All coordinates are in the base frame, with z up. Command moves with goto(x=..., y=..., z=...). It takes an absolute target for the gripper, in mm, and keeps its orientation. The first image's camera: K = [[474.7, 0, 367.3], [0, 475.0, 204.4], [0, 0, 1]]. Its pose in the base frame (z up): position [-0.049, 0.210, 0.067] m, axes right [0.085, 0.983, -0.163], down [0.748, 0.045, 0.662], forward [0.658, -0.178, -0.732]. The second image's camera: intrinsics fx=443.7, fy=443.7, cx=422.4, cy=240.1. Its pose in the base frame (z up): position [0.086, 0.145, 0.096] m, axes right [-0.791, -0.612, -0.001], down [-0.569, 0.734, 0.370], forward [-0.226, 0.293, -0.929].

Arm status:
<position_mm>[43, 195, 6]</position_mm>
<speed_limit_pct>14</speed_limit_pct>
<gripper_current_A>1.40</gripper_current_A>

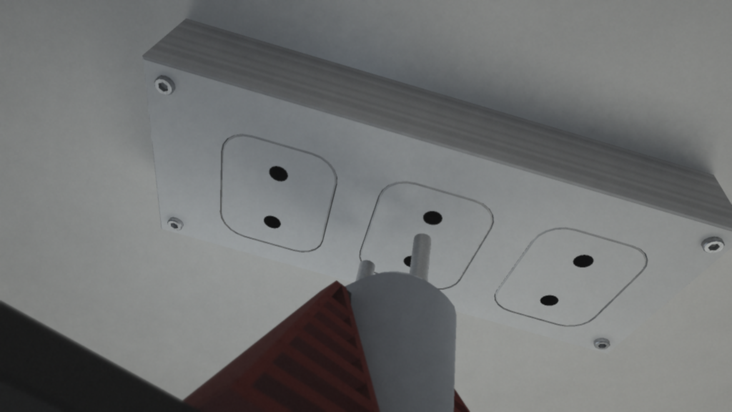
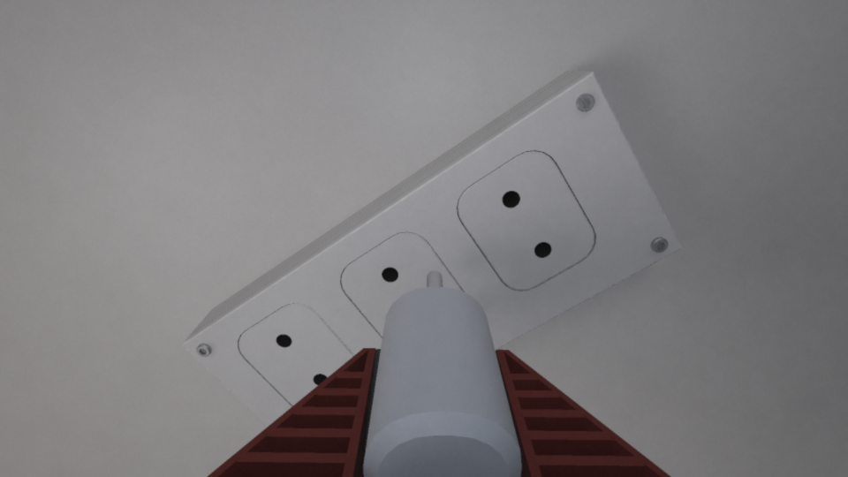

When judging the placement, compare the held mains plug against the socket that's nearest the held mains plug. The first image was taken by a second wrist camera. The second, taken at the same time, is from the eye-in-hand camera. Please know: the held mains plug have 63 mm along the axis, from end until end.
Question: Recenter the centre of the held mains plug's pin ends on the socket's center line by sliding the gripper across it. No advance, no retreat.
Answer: goto(x=48, y=202, z=6)
